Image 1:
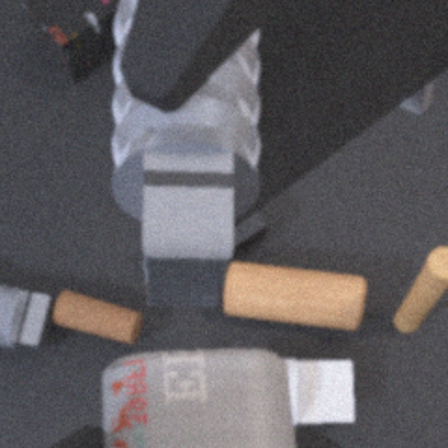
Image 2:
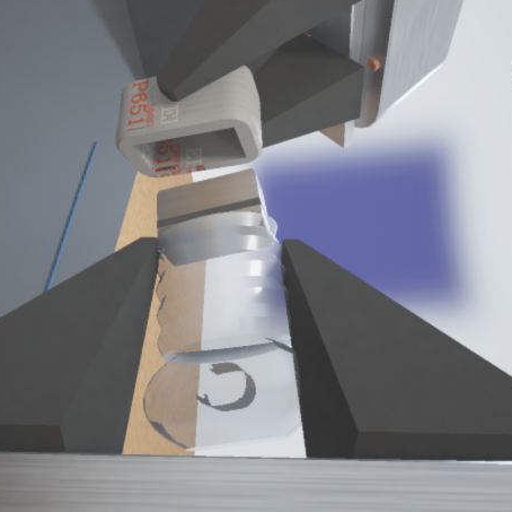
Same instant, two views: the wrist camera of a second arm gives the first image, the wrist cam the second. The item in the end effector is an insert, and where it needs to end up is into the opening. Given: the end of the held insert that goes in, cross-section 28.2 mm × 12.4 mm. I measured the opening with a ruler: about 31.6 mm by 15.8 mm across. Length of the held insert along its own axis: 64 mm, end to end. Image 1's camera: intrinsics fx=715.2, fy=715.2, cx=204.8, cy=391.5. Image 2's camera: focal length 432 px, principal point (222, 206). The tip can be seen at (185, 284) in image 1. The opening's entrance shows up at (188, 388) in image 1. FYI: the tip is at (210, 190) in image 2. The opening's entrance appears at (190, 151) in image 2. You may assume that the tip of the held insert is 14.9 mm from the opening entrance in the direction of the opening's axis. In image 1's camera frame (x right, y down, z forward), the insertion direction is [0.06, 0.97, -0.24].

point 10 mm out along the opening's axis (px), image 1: (184, 328)
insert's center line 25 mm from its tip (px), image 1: (186, 133)
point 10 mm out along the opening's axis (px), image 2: (189, 179)
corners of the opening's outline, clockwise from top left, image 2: (132, 145), (234, 127), (246, 157), (153, 172)
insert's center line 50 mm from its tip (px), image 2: (229, 373)
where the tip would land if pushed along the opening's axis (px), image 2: (211, 148)
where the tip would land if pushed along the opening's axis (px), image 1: (190, 377)

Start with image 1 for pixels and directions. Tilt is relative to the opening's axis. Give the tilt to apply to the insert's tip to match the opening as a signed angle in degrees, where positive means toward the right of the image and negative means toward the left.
+3.8°

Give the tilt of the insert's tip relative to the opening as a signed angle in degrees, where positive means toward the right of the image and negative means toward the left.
-3.8°

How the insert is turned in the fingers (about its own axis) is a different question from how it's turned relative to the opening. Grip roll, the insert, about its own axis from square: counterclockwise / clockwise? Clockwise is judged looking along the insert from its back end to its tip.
counterclockwise

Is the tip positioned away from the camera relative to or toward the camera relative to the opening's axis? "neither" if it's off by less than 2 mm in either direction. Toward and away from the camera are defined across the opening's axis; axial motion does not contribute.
toward

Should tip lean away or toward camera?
toward

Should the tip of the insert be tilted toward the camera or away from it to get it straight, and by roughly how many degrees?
Toward the camera, 6.4°

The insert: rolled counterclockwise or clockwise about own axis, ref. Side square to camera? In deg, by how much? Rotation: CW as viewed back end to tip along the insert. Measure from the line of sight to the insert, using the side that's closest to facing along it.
counterclockwise, 1.6°
